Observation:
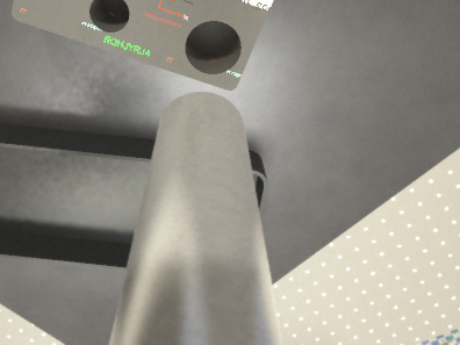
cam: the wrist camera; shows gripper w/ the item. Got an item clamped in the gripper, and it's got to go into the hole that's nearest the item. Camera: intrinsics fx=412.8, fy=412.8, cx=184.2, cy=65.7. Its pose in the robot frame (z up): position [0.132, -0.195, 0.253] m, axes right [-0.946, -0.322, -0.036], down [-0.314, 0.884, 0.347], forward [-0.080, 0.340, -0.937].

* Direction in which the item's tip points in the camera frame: [0.05, -0.35, 0.94]
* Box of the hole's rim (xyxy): [185, 20, 241, 74]

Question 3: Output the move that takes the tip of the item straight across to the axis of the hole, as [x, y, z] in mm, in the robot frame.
[-5.2, -5.0, 0.0]

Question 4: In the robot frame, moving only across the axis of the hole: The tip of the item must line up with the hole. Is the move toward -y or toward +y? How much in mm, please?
5.0 mm -y
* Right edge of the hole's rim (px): (241, 46)
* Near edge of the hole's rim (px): (212, 20)
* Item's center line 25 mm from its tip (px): (200, 171)
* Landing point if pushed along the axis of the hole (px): (201, 53)

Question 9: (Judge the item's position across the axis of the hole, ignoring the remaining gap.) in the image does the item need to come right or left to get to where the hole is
right

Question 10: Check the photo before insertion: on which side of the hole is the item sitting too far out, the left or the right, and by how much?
The left, 6.7 mm

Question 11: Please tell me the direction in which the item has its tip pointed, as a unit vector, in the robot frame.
[-0.01, -0.01, -1.00]
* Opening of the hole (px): (213, 48)

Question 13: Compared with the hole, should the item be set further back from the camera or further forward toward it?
Further forward

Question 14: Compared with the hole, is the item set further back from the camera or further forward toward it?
Further back
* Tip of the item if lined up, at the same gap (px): (220, 123)
